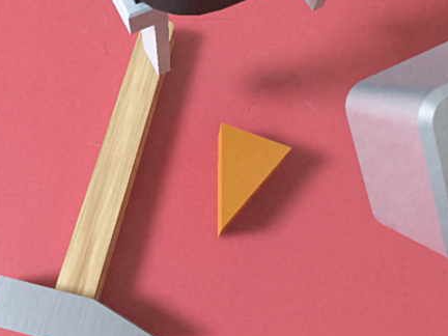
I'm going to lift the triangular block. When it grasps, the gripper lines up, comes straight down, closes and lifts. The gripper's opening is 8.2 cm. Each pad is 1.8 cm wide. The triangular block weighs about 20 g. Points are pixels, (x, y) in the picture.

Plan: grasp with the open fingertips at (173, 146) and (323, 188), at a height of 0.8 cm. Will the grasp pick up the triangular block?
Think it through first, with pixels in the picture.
Way in: clear.
The fingers overlap it by 1.4 cm from their tips.
Width at the pads: 3.4 cm
Once gripped, the pads press on it about 20° from head-on.
Weight: about 20 g
Center of mass: (242, 171), 0.4 cm horizontally from the middle of where it's gripped
The pads can hold that.
Answer: Yes
